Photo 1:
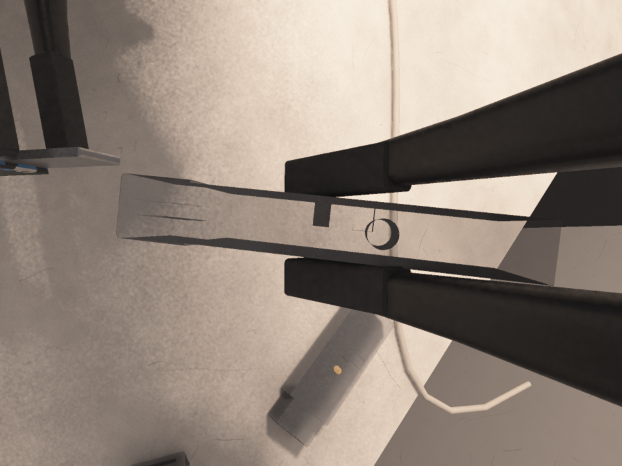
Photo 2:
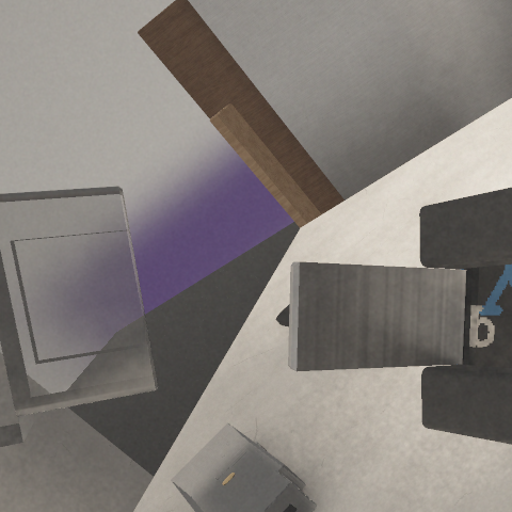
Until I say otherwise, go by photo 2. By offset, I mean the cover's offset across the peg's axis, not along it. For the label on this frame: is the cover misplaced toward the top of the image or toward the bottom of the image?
Top
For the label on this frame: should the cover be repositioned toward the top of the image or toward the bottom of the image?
Bottom
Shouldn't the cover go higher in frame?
No
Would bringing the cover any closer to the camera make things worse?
No
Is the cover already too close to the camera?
No
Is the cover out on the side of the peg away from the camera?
Yes
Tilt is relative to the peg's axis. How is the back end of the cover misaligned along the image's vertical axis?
Tilted down
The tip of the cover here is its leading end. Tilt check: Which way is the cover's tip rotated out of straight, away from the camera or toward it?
The tip is rotated 6.5° toward the camera.
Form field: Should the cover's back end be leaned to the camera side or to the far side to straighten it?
The back end should be leaned 6.5° to the camera side.
